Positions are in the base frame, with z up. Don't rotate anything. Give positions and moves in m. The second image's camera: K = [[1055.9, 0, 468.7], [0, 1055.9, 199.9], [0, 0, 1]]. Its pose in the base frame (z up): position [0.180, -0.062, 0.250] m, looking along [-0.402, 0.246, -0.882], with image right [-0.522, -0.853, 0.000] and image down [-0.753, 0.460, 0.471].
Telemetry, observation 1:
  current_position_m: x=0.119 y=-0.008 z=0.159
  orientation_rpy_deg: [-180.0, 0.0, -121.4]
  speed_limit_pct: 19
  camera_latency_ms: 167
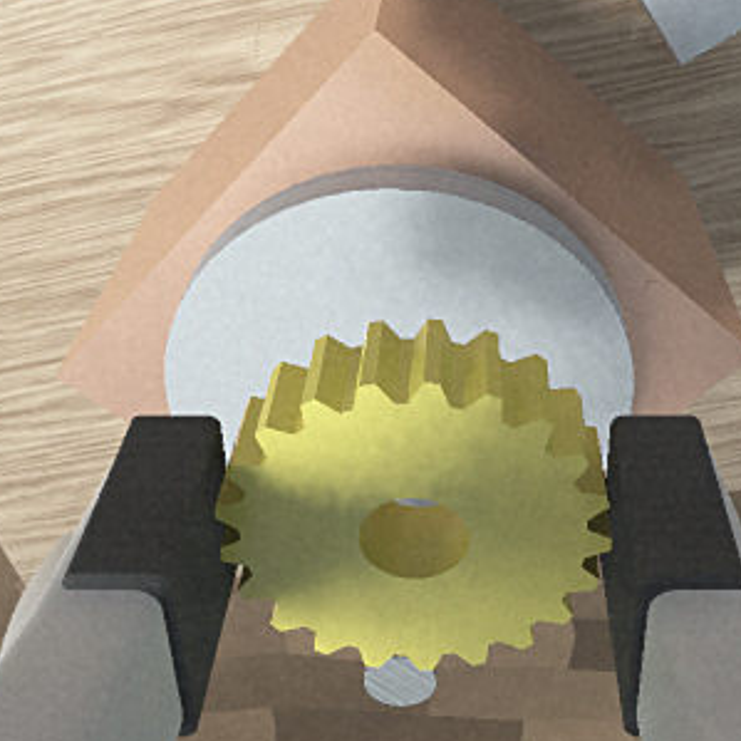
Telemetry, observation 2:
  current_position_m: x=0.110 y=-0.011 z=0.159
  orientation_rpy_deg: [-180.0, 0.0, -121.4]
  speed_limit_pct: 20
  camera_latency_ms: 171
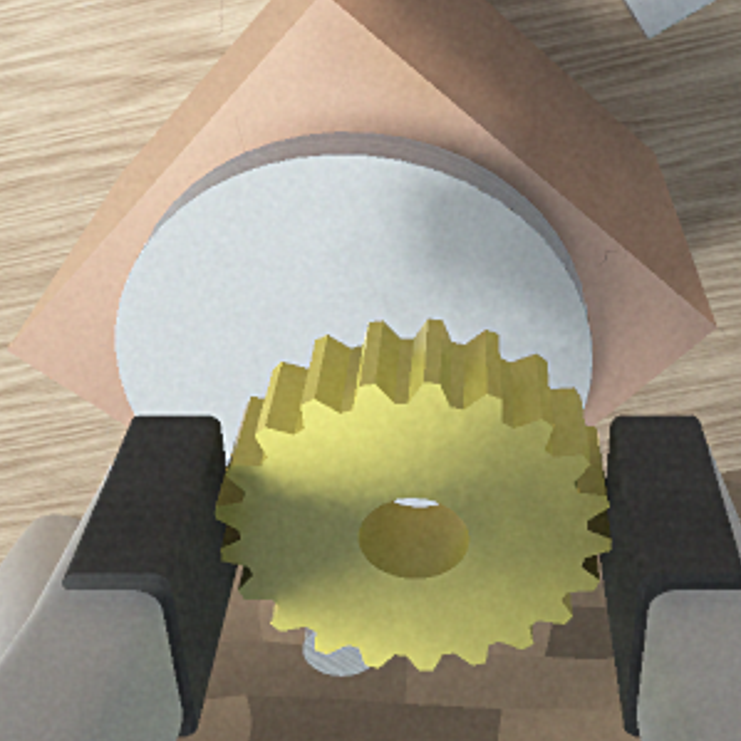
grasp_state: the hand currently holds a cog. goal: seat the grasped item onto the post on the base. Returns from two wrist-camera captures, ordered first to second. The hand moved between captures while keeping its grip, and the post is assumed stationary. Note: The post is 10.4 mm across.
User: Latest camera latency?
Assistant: 171 ms
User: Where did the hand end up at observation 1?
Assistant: x=0.119 y=-0.008 z=0.159
